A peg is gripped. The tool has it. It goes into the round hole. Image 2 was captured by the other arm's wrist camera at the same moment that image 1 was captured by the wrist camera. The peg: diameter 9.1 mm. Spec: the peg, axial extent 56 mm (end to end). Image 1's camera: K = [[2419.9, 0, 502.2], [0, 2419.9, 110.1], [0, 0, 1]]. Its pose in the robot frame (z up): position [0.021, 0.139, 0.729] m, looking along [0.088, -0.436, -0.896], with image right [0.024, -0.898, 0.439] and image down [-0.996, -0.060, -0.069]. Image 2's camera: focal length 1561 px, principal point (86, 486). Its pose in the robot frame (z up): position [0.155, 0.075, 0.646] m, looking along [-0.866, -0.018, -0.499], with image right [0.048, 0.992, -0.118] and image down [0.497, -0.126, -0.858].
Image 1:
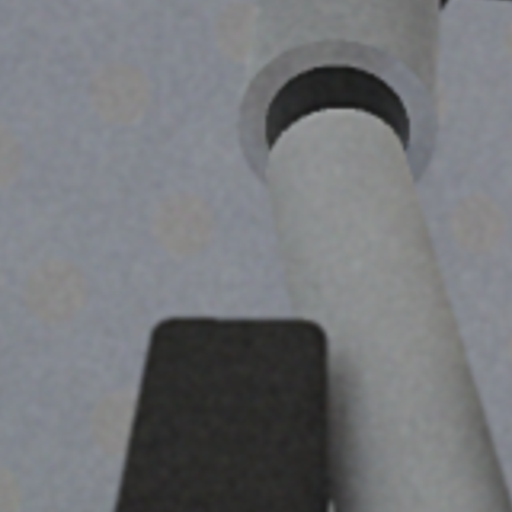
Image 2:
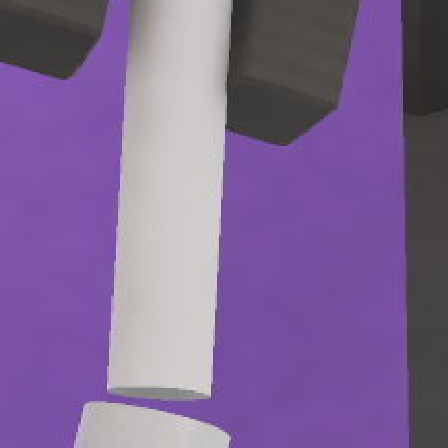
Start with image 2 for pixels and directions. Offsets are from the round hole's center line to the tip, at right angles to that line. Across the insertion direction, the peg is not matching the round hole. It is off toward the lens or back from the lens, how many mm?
Back from the lens, 1.5 mm.
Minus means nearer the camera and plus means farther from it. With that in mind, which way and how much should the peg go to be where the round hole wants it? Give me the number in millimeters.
-1.5 mm
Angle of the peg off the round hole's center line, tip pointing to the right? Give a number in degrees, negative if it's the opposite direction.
9
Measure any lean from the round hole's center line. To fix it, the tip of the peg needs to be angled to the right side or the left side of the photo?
It needs to be angled to the left side.
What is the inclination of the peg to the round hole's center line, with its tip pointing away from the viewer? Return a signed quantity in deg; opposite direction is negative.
3
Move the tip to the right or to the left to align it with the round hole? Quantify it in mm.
0.4 mm right
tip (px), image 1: (336, 170)
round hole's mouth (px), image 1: (337, 129)
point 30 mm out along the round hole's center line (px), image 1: (311, 394)
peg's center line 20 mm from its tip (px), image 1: (379, 339)
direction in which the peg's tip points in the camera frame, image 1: [-0.18, -0.47, 0.87]
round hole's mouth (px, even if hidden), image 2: (157, 421)
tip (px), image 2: (158, 393)
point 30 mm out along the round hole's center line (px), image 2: (230, 98)
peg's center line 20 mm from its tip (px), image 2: (171, 171)
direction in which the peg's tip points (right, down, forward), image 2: [-0.06, 1.00, -0.05]
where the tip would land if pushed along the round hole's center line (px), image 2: (152, 422)
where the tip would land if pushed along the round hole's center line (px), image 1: (338, 150)
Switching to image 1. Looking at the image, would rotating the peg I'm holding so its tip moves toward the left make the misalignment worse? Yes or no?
Yes
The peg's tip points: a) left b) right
a
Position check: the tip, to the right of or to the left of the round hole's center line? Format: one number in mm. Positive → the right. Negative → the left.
0.2
